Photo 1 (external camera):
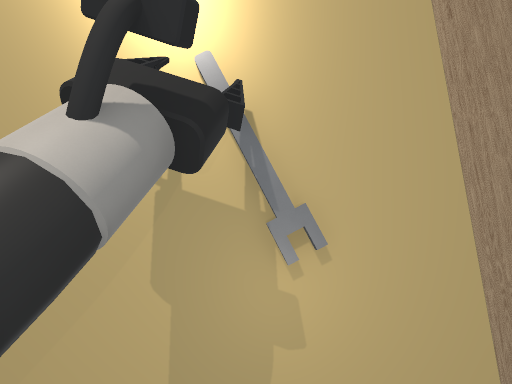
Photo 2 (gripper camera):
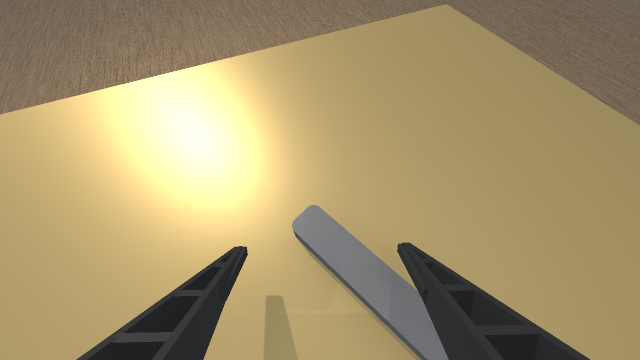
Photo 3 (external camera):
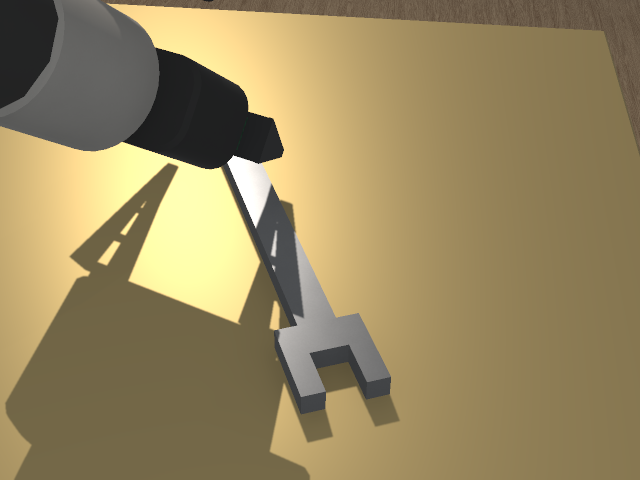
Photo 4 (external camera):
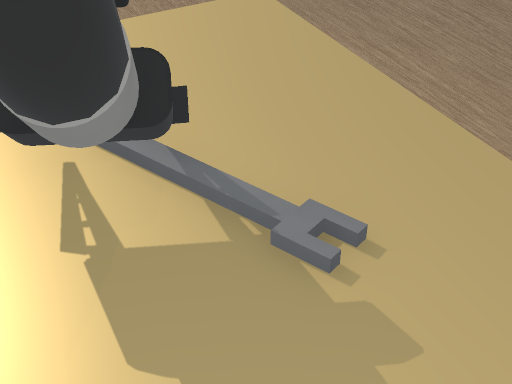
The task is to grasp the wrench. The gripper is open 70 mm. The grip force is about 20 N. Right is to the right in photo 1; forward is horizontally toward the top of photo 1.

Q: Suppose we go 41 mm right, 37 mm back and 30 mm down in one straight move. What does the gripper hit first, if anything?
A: The table
